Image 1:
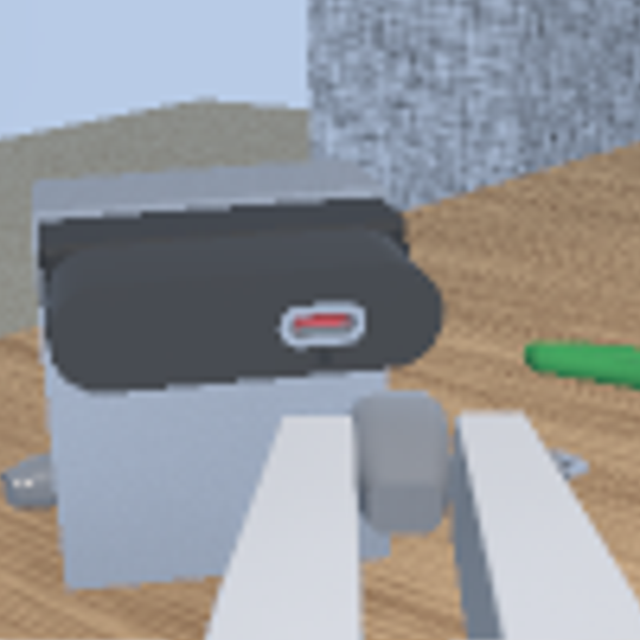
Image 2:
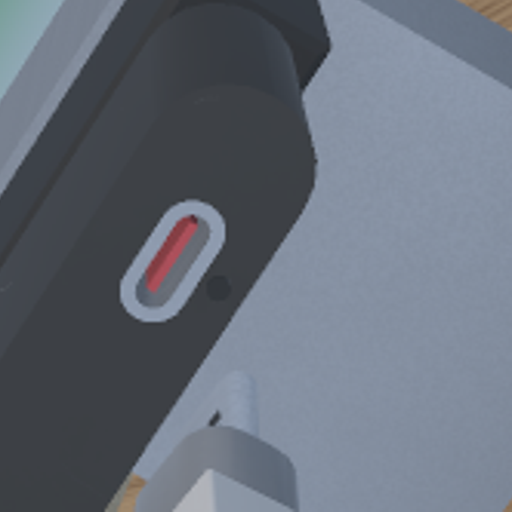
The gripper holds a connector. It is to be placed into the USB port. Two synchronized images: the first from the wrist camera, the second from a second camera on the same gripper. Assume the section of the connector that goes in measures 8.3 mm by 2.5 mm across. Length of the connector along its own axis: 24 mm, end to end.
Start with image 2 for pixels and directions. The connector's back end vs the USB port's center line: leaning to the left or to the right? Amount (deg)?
Left, 3°
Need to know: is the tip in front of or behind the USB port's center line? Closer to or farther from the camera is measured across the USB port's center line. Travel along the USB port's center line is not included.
In front
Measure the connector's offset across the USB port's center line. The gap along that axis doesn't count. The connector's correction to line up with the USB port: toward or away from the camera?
Away
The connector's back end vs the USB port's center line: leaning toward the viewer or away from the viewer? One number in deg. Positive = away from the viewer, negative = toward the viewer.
12
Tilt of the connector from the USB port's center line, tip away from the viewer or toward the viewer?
Toward
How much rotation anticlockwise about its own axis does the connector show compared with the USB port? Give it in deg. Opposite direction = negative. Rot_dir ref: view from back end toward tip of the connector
-1
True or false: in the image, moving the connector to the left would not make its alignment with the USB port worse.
True
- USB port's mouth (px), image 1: (323, 325)
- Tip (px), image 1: (393, 400)
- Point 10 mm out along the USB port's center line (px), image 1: (339, 349)
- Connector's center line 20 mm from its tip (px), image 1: (402, 486)
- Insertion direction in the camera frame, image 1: [-0.19, -0.33, 0.93]
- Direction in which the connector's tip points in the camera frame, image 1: [0.00, -0.41, 0.91]
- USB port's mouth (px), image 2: (172, 261)
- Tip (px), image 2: (214, 412)
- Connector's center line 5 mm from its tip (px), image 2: (215, 465)
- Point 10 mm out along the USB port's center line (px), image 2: (176, 320)
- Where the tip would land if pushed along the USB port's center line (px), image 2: (199, 240)
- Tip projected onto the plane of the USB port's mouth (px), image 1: (343, 330)
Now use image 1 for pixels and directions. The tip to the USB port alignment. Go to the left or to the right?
Left
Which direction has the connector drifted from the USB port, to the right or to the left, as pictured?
It has drifted to the right.
